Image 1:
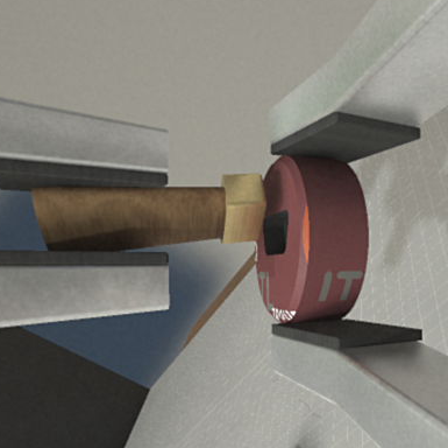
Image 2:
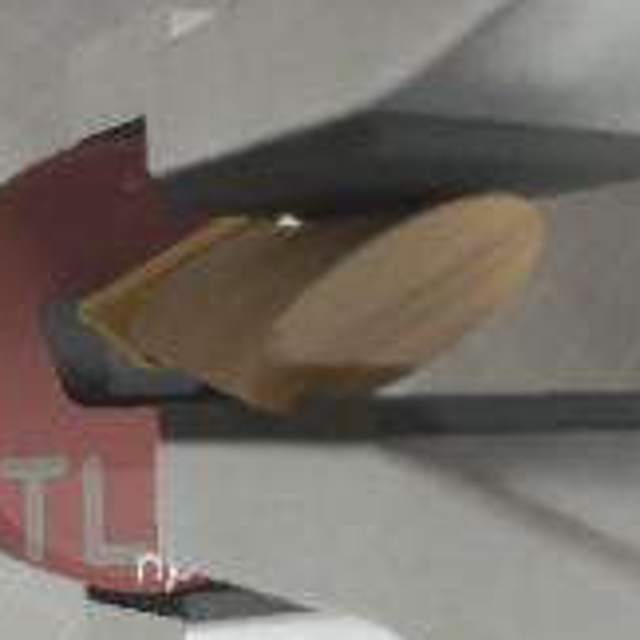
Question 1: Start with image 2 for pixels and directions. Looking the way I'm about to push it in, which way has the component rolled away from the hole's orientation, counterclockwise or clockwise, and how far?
Counterclockwise, 31°.
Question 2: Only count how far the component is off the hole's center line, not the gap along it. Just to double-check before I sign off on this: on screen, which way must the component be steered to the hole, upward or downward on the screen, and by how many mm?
Downward, 5.1 mm
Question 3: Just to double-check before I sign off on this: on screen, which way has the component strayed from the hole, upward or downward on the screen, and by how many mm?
Upward, 5.1 mm
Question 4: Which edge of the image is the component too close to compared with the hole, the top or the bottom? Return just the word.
top
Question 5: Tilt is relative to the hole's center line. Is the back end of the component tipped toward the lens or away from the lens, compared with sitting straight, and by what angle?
Toward the lens, 3°
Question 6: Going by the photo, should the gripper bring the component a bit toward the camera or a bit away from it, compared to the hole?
A bit toward the camera, 2.3 mm.
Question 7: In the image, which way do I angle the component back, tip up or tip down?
Tip down
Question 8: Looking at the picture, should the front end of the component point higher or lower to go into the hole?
lower
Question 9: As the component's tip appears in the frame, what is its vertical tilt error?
Tip tilted up
